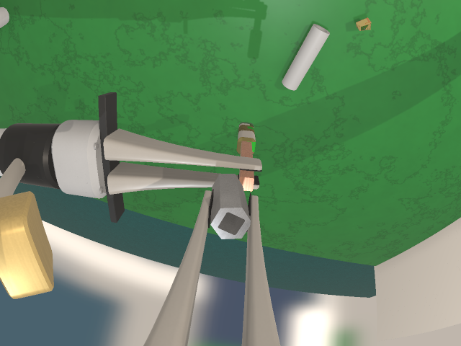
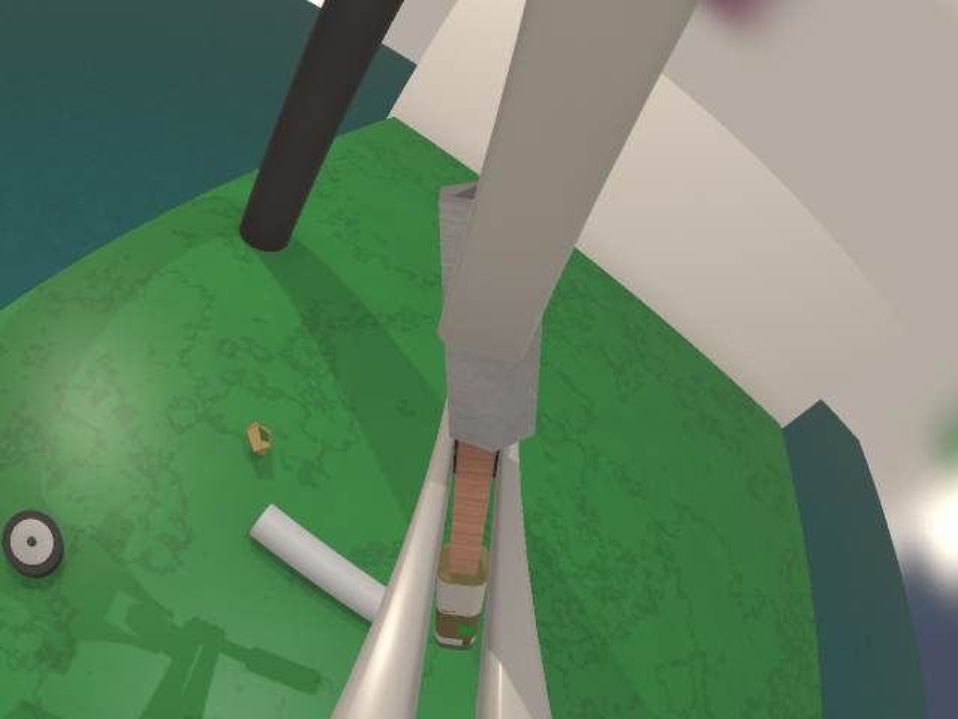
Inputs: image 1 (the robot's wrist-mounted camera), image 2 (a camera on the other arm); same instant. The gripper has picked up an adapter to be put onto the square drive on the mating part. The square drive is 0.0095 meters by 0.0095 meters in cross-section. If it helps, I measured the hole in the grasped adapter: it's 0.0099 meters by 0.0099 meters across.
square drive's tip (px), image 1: (246, 184)
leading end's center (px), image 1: (227, 186)
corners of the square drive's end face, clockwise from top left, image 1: (239, 176), (254, 178), (252, 191), (238, 189)
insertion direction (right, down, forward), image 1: [0.06, -0.40, 0.91]
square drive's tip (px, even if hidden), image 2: (484, 387)
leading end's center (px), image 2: (490, 421)
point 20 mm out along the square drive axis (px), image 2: (492, 314)
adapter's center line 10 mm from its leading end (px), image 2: (491, 382)
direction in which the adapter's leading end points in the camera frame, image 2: [0.01, 0.84, 0.54]
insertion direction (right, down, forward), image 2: [-0.08, 0.78, 0.62]
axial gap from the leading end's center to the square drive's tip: 1.3 mm
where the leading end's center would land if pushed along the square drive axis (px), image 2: (490, 426)
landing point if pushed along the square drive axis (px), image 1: (227, 185)
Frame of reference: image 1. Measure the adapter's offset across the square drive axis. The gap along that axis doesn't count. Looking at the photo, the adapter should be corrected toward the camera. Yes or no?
Yes
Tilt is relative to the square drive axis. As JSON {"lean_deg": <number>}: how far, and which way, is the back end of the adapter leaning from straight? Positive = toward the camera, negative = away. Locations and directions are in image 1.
{"lean_deg": 5}
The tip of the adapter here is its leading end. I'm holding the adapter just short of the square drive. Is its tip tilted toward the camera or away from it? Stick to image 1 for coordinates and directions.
Away from the camera.
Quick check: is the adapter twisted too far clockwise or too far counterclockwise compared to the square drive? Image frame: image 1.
clockwise
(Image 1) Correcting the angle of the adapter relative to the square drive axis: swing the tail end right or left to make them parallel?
left
